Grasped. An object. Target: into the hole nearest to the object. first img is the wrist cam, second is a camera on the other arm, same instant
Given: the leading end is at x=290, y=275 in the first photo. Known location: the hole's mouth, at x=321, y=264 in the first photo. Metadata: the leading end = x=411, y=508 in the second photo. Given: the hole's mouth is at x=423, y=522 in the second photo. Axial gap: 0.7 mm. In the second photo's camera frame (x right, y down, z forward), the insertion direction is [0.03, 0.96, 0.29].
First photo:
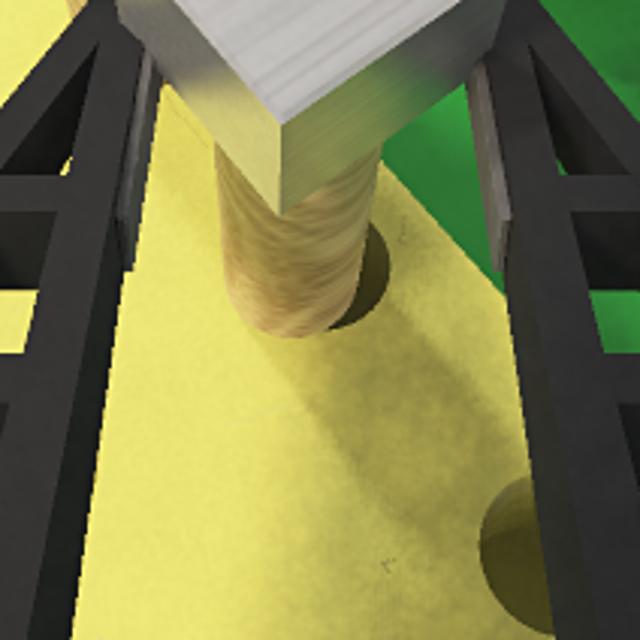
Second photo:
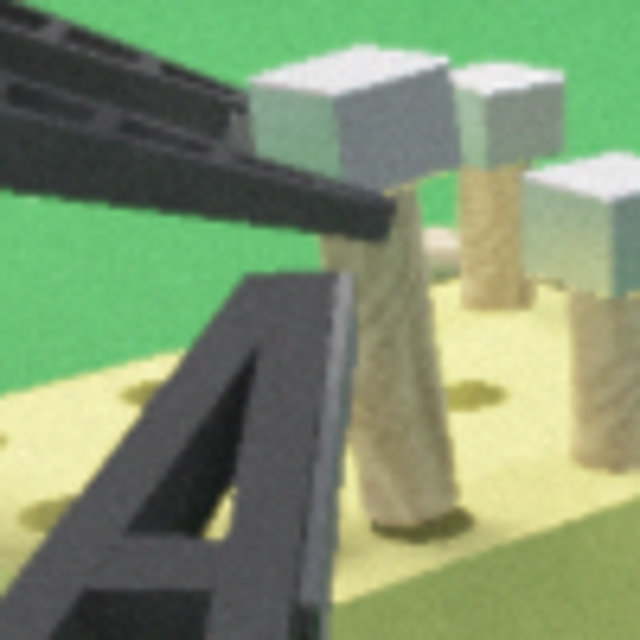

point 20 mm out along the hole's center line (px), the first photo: x=322, y=181
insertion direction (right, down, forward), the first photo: [0.00, 0.59, 0.80]
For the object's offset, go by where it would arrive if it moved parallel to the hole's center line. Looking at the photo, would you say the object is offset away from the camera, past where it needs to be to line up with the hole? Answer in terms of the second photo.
Yes
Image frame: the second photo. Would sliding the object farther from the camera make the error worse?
Yes
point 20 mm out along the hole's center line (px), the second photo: x=417, y=398
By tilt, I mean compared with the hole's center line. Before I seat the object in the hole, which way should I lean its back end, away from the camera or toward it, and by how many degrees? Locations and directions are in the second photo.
Away from the camera, by 2 degrees.
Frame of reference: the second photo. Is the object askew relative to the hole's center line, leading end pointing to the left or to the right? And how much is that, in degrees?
right, 5°
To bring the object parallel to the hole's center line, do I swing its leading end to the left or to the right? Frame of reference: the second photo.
left
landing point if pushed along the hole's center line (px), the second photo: x=411, y=513
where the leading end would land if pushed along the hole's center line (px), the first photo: x=291, y=278
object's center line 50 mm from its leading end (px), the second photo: x=365, y=196
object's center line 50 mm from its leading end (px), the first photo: x=301, y=66
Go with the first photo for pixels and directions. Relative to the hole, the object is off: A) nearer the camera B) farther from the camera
A
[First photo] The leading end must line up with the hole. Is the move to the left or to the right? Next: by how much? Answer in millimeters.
right, 3.6 mm
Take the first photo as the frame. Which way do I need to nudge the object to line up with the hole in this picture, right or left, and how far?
Right, 3.6 mm
